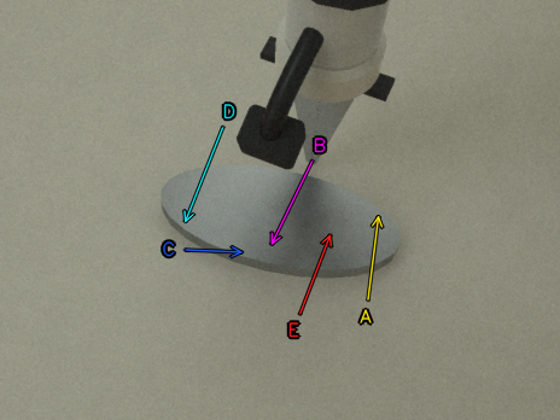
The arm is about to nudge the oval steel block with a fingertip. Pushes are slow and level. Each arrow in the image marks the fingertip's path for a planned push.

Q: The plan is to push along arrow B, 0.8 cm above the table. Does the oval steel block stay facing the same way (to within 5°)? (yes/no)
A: no
